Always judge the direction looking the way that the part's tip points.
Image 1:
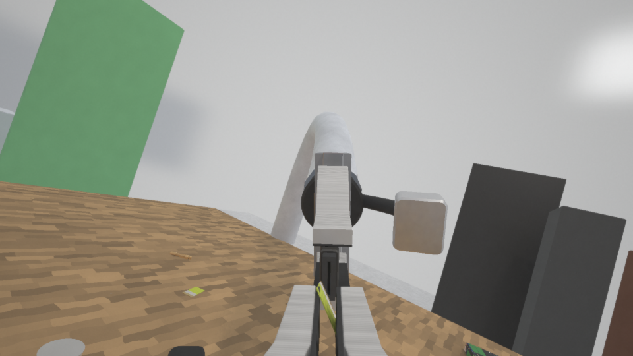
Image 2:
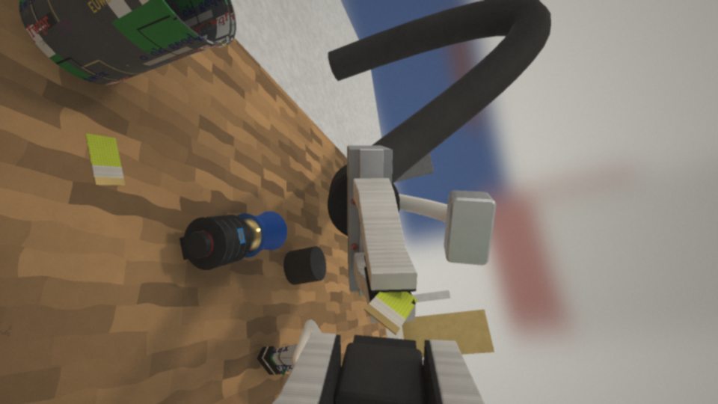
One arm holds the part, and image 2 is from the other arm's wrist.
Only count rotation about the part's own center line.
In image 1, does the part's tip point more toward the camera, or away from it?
Away
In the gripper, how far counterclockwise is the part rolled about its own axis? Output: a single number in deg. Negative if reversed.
26
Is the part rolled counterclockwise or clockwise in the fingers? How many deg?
Counterclockwise, 26 degrees
